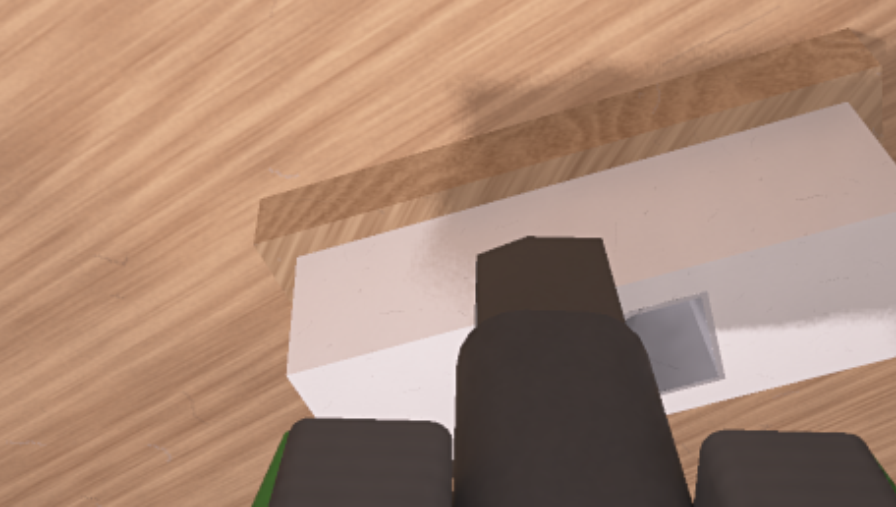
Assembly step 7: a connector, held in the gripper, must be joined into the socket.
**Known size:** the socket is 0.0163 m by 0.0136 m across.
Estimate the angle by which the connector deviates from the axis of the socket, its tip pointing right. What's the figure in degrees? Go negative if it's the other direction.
2
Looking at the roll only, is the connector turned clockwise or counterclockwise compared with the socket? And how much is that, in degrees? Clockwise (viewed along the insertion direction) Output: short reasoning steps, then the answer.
Across its tip, its midline runs from [475, 298] to [597, 301]
Matched to the socket, that would run from [478, 315] to [595, 285]
So it's rolled about 18° clockwise
Answer: Clockwise, 18°
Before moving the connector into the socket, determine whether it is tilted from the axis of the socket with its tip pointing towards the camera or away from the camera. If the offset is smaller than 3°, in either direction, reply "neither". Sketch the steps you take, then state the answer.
If it were straight, the connector would be seen about 52° from end-on
It's seen about 34° from end-on
Its tail end leans 52 - 34 = 18° towards the camera, so its tip points away from the camera
Answer: Away
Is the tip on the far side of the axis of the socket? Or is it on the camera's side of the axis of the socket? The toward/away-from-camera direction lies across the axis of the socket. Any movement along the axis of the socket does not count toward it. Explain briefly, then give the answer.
Tip at [536, 300], socket at [655, 352]
Gap along the axis ≈ 3.6 mm
Pushed straight in, it lands at [530, 273]
Its miss has a component of 106.2 px towards the camera
Scale that way ≈ 5.49 px/mm
Offset = 106.2 / 5.49 = 19.3 mm
Answer: Camera's side
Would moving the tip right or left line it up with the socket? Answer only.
Right
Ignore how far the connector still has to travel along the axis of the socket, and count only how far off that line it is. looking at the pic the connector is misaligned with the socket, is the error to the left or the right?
to the left
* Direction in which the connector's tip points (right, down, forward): [0.03, -0.29, 0.96]
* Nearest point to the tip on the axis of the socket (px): [664, 379]
